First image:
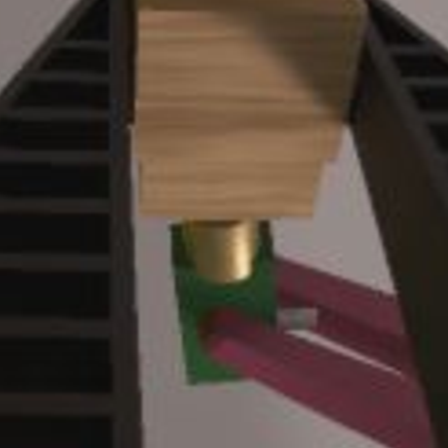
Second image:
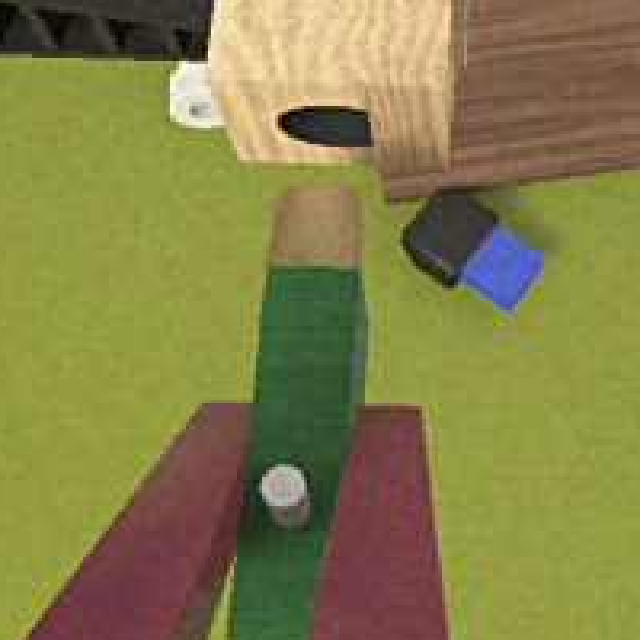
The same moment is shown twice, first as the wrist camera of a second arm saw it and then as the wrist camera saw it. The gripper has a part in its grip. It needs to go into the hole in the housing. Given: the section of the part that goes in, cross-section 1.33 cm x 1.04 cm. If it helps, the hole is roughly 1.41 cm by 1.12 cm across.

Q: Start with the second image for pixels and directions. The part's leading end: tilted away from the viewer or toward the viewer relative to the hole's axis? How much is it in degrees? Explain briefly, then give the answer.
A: If it were straight, the part would be seen about 72° from end-on
It's seen about 65° from end-on
Its tail end leans 72 - 65 = 7° toward the viewer, so its leading end points away from the viewer
So: 7° away
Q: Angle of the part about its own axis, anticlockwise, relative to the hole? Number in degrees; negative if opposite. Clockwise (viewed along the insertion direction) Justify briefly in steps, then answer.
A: Across its leading end, its midline runs from (285, 205) to (371, 207)
Matched to the hole, that would run from (285, 205) to (371, 207)
So it's rolled about 0°
So: 0
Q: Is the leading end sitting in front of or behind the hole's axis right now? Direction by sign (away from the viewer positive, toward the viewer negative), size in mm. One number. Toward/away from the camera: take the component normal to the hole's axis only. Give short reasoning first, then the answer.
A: The second image: leading end at (328, 206), hole at (336, 127)
The first image: leading end at (218, 199), hole at (221, 157)
Let g be the gap along the axis, d the offset away from the second image's camera, and s the offset to the right in the second image
s ≈ 0.0 mm
In the second image it looks 9.2 mm out along the axis: 0.93 g + 0.36 d = 9.2
In the first image it looks 0.4 mm across the axis (right is positive): -0.96 d - 0.26 s = 0.4
Solving: g = 10.1 mm, d = -0.4 mm
So: -0.4
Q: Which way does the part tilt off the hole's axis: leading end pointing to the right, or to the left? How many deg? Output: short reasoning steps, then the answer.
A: Leading end at (328, 206)
30 mm back along its center line: (306, 463)
If it were straight, that would be at (305, 471)
The difference has a component of 0.2 px to the left
At about 9.47 px/mm, that's 0.2 / 9.47 = 0.0 mm
Its tail end leans asin(0.0 / 30) = 0° that way
So: 0°
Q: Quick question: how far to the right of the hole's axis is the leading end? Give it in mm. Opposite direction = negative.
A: 0.0
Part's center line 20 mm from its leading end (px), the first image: (224, 272)
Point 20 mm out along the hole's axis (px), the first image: (211, 238)
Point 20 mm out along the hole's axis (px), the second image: (321, 291)
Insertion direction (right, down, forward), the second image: [0.03, -0.92, 0.38]
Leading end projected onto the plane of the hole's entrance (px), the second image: (335, 126)
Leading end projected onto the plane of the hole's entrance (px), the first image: (223, 157)
